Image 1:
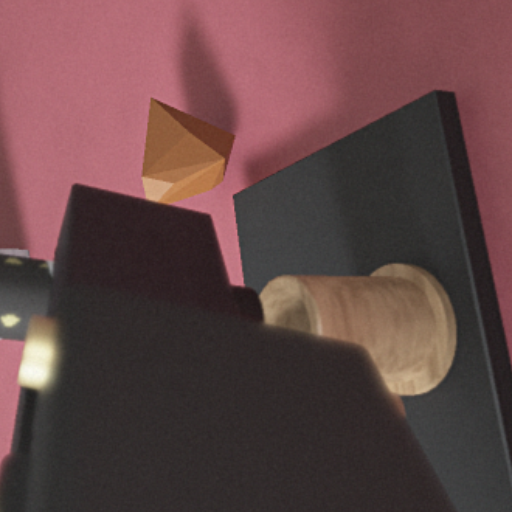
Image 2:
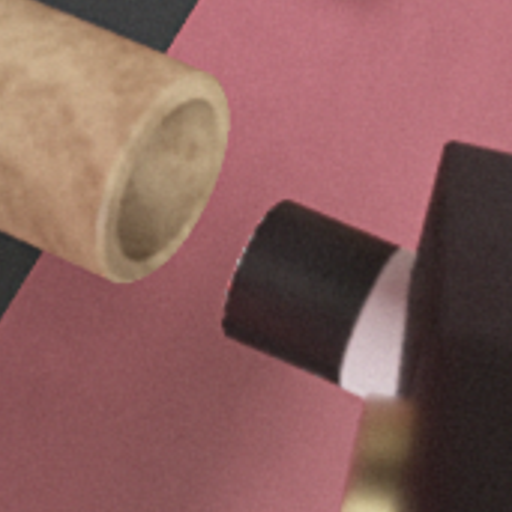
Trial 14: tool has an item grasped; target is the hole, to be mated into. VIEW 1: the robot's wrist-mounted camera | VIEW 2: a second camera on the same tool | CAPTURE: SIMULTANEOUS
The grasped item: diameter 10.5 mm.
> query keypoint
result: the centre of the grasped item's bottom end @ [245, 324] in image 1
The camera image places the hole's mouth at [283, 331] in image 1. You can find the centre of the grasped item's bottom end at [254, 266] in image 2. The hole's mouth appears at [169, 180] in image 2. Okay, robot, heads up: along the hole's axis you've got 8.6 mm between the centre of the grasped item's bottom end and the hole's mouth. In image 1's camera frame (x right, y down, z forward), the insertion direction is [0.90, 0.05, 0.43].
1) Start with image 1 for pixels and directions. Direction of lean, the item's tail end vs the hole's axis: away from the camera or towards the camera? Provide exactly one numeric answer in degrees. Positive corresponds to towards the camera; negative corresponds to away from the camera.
-3.4

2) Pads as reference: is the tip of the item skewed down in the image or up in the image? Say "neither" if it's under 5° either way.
neither

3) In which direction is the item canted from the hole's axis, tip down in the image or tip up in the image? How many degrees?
Down, 6.5°

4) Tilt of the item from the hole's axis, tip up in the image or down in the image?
Down

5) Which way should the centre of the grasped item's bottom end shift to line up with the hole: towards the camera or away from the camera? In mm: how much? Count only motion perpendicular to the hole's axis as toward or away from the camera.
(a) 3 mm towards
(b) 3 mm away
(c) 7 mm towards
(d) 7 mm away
b

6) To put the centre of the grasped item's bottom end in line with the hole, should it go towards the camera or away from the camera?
Away
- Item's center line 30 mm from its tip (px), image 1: [41, 300]
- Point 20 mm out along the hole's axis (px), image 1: [164, 333]
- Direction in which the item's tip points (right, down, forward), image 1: [0.92, 0.15, 0.36]
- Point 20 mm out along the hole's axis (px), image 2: [418, 288]
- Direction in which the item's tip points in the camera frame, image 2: [-0.92, -0.38, 0.13]
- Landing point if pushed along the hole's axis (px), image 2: [149, 219]
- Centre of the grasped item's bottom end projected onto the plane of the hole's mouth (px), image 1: [296, 323]
